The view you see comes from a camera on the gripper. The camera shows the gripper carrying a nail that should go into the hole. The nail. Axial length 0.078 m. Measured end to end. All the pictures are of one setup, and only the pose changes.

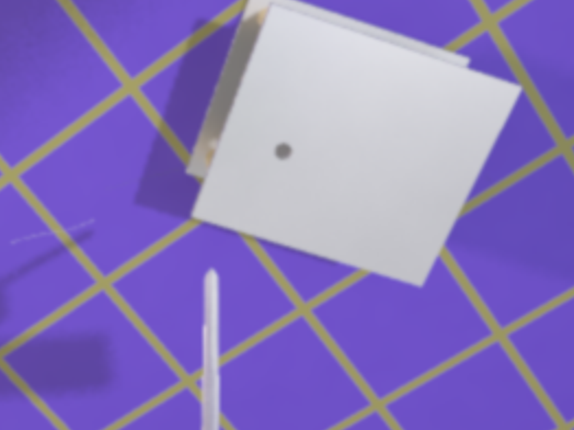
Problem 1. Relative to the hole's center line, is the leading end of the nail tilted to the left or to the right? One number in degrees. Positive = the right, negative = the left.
4

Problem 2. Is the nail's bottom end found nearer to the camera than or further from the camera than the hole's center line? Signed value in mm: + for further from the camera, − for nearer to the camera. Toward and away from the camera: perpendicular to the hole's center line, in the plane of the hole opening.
8

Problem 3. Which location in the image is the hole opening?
(283, 151)

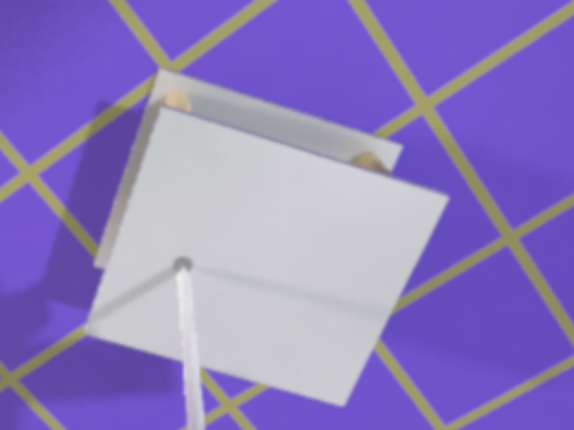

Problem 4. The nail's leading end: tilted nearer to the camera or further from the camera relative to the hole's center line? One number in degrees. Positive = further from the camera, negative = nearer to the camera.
0

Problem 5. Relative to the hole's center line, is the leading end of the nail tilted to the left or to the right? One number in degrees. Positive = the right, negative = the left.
0

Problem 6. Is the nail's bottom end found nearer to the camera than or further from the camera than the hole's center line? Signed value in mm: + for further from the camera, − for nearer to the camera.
0

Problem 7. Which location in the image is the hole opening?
(182, 265)

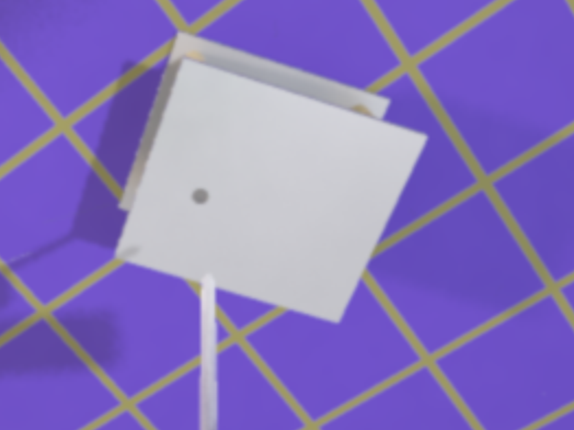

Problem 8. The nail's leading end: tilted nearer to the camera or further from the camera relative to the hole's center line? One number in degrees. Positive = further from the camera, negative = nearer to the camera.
2

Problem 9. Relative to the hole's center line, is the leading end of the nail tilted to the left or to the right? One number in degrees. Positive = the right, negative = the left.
4

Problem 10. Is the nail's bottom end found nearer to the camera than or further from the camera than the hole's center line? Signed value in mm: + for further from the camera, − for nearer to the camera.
3

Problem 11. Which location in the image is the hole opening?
(200, 196)
